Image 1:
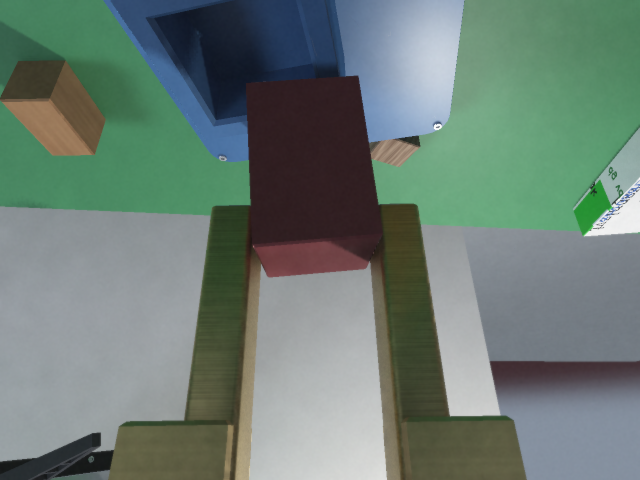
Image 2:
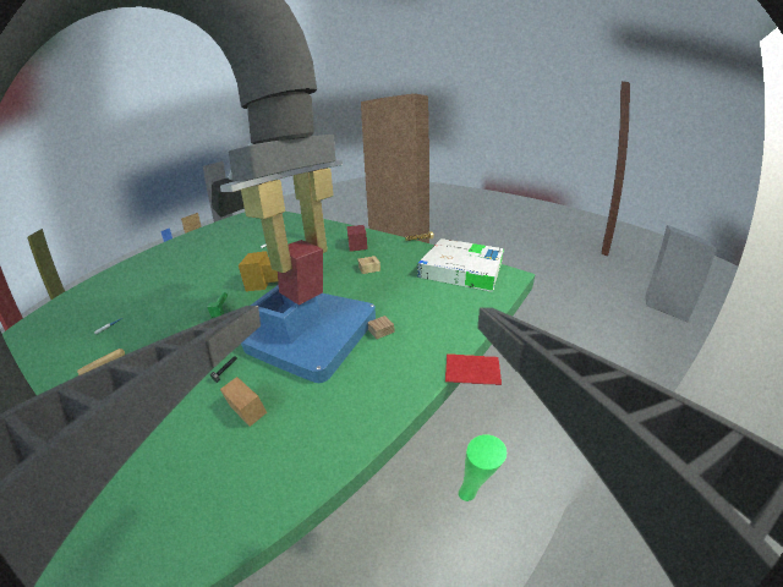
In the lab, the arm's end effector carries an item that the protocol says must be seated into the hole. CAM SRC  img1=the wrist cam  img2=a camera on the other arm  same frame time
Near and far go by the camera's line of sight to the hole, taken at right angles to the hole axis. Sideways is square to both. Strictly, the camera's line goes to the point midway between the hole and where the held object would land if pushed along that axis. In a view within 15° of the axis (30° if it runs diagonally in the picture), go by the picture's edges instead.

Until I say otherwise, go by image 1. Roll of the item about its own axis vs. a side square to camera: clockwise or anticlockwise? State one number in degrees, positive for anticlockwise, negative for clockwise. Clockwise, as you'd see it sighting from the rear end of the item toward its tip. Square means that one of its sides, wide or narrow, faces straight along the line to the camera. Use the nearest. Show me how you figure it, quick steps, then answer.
Across its tip, its midline runs from (255, 116) to (351, 110)
Square to the camera, that would run from (256, 117) to (351, 109)
So it's rolled about 2° clockwise
Answer: -2

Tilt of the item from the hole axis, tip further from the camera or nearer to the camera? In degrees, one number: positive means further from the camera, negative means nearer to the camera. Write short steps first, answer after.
If it were straight, the item would be seen about 45° from end-on
It's seen about 53° from end-on
Its rear end leans 53 - 45 = 8° further from the camera, so its tip points nearer to the camera
Answer: -8

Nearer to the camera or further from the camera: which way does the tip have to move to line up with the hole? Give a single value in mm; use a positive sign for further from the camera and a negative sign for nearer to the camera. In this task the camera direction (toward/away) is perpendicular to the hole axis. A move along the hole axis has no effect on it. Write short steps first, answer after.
Image 1: tip at (303, 113), hole at (247, 68)
Image 2: tip at (300, 293), hole at (281, 299)
Let g be the gap along the axis, d the offset away from image 1's camera, and s the offset to the right in image 1
s ≈ 19.1 mm
In image 1 it looks 10.8 mm out along the axis: 0.64 g + 0.76 d - 0.08 s = 10.8
In image 2 it looks 0.8 mm out along the axis: 0.88 g - 0.44 d + 0.17 s = 0.8
Solving: g = 3.8 mm, d = 13.1 mm
Answer: -13.1

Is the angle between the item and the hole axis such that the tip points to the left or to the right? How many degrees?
6° left

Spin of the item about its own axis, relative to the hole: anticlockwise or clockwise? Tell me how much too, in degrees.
12° clockwise

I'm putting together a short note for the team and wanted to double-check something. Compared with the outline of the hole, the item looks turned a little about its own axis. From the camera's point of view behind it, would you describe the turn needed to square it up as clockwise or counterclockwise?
Counterclockwise
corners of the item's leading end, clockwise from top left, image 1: (248, 82), (355, 75), (347, 137), (262, 143)
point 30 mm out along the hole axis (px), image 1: (239, 142)
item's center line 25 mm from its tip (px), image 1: (309, 177)
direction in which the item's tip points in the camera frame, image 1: [-0.09, -0.94, 0.33]
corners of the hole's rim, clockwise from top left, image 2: (256, 304), (280, 287), (305, 293), (282, 312)
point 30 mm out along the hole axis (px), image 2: (275, 274)
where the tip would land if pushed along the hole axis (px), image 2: (301, 296)
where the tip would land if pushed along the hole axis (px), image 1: (303, 105)

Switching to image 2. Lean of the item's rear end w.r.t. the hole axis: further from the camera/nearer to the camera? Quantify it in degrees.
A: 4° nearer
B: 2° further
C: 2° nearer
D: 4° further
A

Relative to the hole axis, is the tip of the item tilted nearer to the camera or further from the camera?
further
